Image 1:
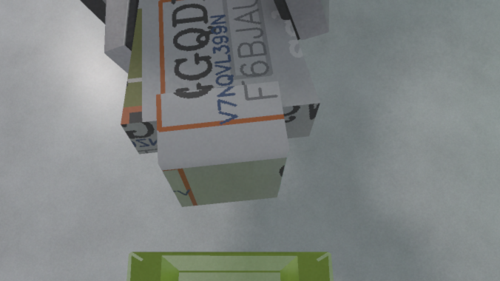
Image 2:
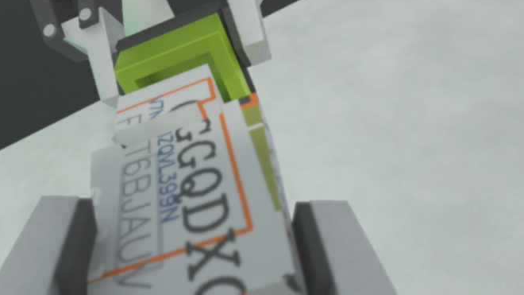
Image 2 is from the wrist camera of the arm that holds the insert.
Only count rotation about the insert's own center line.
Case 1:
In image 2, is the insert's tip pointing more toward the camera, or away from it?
away
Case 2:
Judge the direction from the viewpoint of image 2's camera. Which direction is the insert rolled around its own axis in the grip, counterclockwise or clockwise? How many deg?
counterclockwise, 22°
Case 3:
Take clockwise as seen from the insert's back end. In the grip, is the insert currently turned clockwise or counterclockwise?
counterclockwise
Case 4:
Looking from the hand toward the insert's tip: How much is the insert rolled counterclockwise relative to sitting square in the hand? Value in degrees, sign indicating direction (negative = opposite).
+22
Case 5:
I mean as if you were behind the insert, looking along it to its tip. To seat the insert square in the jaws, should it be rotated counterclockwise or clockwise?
clockwise
